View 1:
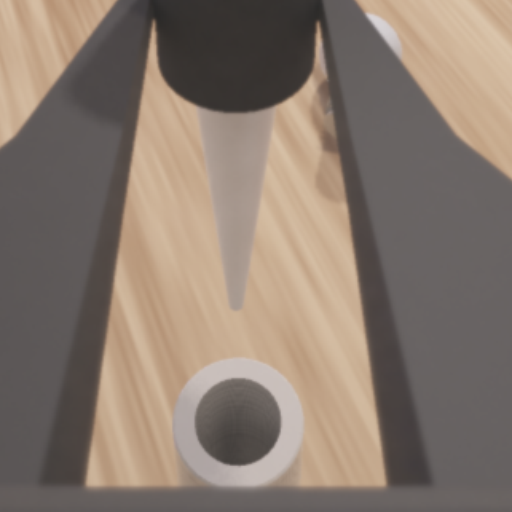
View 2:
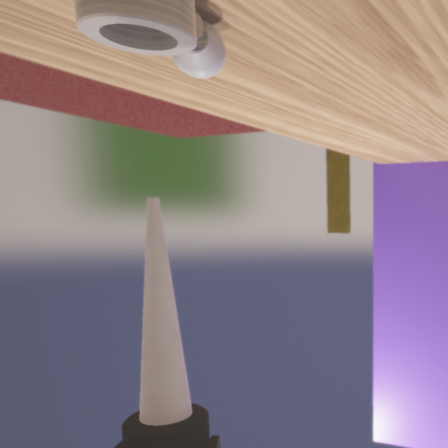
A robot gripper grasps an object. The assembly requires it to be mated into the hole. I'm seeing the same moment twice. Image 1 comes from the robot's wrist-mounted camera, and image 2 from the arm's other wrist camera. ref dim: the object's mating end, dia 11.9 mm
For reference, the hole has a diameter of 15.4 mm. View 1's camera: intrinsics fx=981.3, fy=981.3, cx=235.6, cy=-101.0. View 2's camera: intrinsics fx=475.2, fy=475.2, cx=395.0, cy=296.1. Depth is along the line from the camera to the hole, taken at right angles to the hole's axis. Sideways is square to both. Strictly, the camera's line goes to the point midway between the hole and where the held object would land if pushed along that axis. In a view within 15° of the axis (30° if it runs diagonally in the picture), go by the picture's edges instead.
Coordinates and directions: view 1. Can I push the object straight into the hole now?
Yes. It's lined up and straight, so push it straight in.

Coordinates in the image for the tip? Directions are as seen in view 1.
(236, 304)

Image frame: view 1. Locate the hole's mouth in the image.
(238, 420)

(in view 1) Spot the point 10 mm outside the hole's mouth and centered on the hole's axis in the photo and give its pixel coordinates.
(237, 390)

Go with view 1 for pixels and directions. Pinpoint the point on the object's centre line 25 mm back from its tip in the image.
(236, 202)

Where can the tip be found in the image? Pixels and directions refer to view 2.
(153, 197)

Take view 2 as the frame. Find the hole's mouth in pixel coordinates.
(139, 38)

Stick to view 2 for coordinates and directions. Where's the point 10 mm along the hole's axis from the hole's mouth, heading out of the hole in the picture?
(143, 86)

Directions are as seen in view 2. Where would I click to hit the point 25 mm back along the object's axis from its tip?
(159, 303)

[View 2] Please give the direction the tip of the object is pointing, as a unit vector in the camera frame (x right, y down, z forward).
[0.01, -0.99, -0.15]

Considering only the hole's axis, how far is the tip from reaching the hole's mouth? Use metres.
0.0344 m

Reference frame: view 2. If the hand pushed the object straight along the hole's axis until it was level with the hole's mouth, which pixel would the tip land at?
(141, 39)

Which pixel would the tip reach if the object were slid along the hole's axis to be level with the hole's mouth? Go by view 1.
(238, 415)

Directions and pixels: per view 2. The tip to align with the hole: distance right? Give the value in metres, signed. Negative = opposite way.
-0.0004

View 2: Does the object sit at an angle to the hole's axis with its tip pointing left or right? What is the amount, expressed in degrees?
1° right

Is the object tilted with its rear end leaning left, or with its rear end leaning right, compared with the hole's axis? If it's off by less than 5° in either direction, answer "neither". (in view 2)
neither
